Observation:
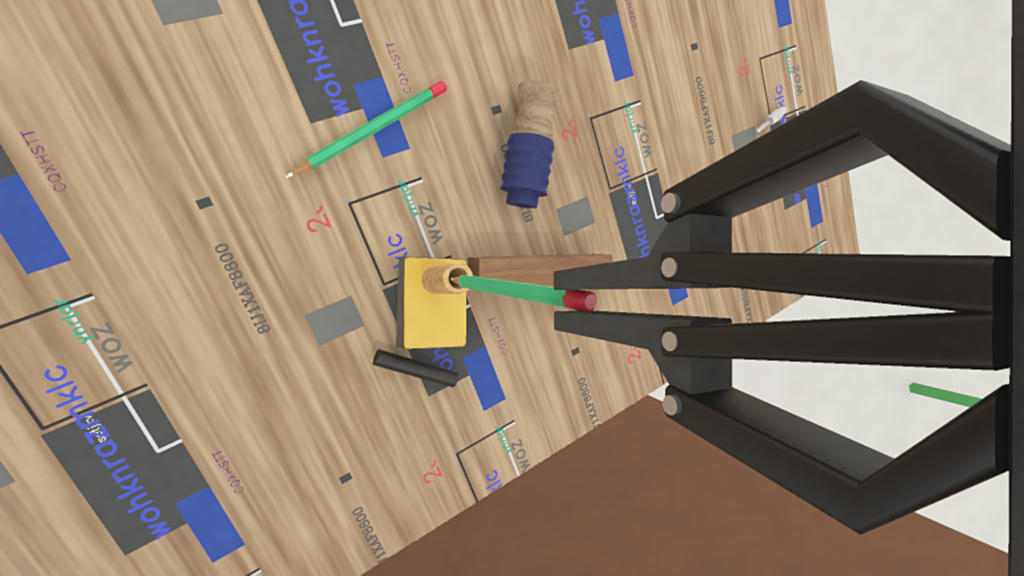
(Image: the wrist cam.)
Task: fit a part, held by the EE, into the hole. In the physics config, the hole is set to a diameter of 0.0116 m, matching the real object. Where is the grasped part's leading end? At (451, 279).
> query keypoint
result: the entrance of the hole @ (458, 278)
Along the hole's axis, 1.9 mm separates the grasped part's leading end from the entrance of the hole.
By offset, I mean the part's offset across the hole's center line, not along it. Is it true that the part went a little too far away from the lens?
No
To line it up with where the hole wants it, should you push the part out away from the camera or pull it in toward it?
Push out
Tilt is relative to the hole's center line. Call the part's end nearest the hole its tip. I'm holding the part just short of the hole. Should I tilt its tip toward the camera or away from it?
Away from the camera.
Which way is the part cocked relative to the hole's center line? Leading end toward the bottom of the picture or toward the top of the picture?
Up
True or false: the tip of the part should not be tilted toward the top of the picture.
True
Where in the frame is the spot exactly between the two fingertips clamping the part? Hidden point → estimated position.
(571, 300)
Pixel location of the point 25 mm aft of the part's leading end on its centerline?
(472, 282)
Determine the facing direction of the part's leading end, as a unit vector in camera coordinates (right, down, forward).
[-0.50, -0.10, 0.86]
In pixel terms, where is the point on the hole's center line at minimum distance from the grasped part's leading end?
(459, 278)
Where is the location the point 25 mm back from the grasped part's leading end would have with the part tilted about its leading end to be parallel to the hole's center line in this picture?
(467, 278)
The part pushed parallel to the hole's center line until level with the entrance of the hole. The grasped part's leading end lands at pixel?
(450, 279)
